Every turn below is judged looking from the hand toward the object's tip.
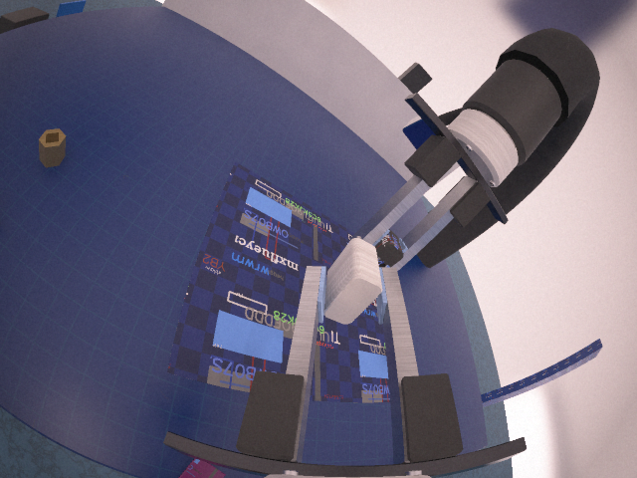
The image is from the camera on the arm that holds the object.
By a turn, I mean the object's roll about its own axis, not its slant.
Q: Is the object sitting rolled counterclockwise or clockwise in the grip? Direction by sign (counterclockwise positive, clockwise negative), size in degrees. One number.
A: -30

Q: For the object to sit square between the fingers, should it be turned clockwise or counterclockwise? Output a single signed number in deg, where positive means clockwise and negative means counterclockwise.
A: -30
